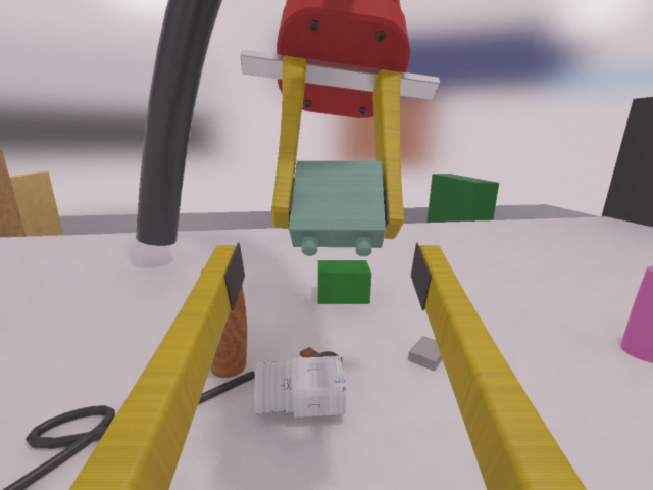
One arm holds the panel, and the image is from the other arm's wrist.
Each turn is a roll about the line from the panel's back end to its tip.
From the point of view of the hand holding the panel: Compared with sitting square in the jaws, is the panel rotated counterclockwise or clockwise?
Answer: Clockwise
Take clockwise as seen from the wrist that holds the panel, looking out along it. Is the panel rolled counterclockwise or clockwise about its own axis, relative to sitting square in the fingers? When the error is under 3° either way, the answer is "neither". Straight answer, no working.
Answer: Clockwise
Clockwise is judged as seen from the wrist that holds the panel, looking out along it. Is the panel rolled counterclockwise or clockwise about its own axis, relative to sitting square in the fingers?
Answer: Clockwise
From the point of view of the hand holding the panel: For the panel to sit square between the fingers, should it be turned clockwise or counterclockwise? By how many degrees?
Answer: Counterclockwise, 9°
